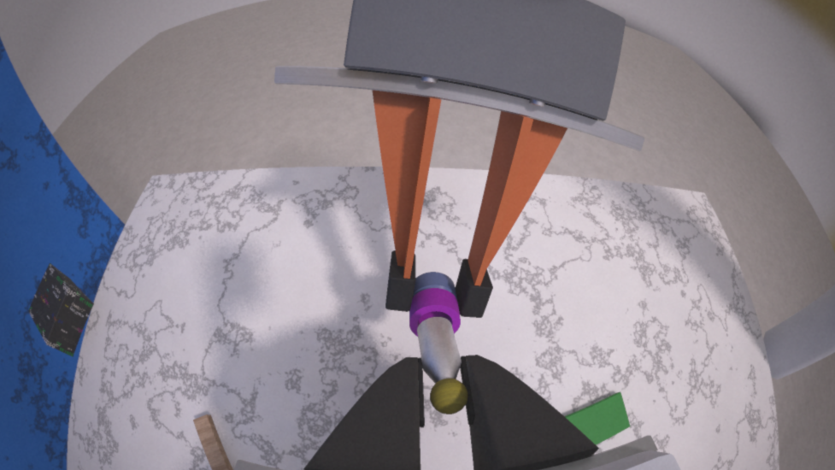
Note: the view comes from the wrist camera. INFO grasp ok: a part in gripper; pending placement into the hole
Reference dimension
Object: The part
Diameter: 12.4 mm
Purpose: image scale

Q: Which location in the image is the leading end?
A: [434, 328]
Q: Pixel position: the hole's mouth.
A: [435, 323]
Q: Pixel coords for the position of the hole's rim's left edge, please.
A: [417, 325]
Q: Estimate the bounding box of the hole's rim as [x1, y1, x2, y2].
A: [417, 311, 452, 335]
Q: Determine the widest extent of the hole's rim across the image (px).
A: 35 px
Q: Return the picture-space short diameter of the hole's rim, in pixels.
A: 24 px
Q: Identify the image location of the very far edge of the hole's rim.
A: [435, 335]
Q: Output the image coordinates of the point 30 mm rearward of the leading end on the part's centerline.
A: [449, 399]
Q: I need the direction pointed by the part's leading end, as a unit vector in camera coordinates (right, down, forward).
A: [-0.12, -0.46, 0.88]
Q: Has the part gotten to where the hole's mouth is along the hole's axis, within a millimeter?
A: No
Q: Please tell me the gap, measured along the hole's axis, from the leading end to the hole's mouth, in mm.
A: 12.1 mm
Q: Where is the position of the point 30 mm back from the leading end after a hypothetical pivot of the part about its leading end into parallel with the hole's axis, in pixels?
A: [439, 400]
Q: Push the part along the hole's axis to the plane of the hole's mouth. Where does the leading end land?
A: [432, 305]
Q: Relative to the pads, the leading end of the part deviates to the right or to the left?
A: Left
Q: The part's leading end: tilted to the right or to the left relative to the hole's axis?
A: Left
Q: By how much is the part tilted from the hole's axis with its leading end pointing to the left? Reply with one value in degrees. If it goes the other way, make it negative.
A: +6
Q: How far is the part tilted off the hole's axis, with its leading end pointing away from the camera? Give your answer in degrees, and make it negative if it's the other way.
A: -1
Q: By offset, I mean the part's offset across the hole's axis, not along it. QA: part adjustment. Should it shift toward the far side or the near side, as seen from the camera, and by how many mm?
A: Far side, 10.1 mm
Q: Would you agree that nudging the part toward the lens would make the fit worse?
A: Yes
